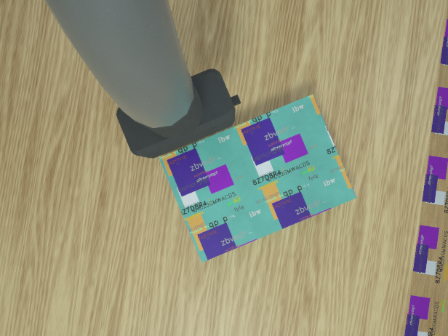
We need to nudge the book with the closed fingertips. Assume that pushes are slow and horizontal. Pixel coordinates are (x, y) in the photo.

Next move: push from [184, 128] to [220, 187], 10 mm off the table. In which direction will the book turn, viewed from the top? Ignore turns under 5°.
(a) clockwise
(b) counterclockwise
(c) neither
b

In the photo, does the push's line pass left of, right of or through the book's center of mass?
Left of it

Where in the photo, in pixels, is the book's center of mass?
[256, 177]
